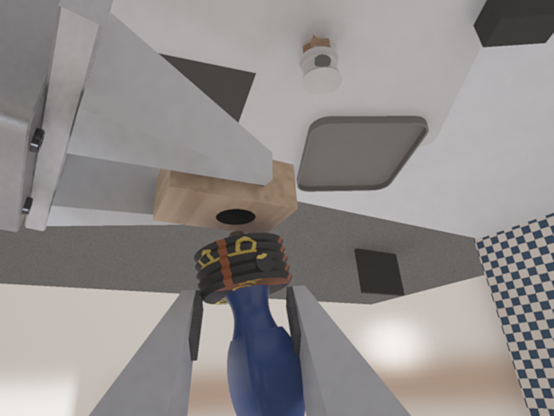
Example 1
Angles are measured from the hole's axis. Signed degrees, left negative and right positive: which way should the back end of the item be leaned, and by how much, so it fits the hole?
-9.9°
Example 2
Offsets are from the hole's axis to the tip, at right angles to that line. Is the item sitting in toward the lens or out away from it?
out
